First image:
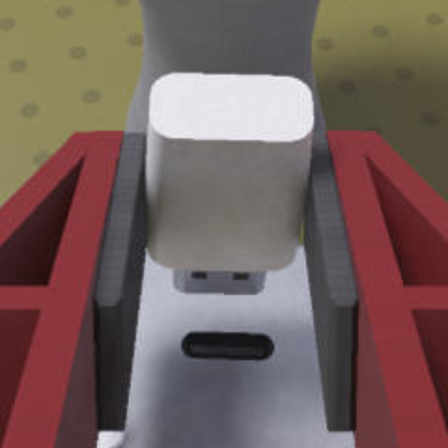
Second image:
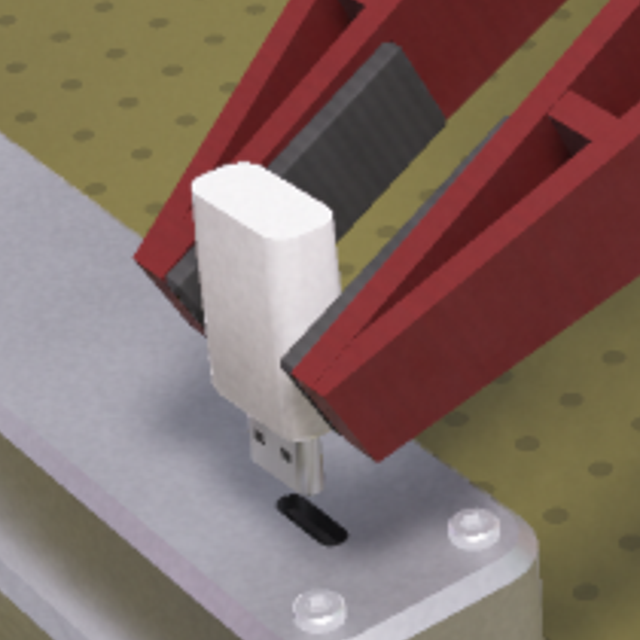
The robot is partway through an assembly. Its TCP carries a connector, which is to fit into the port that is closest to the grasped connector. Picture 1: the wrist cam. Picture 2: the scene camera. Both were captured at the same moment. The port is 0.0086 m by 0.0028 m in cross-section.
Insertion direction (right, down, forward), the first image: [-0.01, 0.76, 0.65]
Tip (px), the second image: (288, 474)
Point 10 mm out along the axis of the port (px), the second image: (299, 424)
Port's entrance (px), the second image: (311, 520)
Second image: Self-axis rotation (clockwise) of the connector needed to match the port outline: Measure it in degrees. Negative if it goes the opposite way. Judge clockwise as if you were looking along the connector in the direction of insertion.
2
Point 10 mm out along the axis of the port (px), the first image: (229, 283)
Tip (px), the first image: (218, 283)
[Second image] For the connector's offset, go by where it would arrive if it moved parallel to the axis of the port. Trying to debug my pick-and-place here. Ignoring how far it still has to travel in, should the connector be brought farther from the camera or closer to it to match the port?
Farther
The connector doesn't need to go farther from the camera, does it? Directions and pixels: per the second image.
Yes, it does.
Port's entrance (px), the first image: (227, 345)
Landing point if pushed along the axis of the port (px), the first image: (217, 323)
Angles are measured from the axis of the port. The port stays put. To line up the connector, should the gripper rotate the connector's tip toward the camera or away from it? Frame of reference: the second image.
Rotate the tip 3° away from the camera.
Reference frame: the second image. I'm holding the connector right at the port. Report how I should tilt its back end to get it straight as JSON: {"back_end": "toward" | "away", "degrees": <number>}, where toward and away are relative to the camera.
{"back_end": "toward", "degrees": 3}
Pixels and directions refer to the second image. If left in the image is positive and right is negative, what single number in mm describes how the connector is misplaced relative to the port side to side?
+1.4 mm
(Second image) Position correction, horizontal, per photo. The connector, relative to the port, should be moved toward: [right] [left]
Right
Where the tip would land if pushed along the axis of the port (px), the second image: (296, 536)
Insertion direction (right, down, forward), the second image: [0.02, 0.73, 0.69]
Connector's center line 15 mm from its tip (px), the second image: (272, 316)
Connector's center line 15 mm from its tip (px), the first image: (225, 185)
